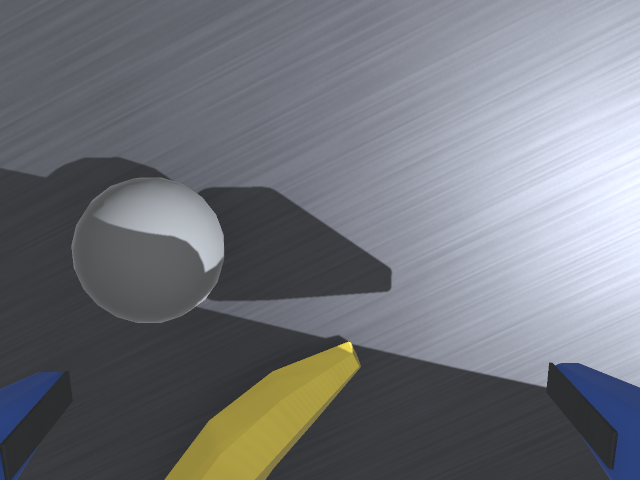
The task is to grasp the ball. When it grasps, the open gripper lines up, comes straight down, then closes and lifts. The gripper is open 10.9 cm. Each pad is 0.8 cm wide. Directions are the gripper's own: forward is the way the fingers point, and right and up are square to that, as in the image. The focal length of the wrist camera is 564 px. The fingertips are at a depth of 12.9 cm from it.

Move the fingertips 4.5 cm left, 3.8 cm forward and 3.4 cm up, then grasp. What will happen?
It's held firmly, and lifts cleanly.

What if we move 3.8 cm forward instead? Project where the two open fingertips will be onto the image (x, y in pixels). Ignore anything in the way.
(123, 322) and (494, 316)

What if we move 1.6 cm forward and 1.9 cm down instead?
(103, 420) and (516, 412)

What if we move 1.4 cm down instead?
(78, 442) and (541, 433)
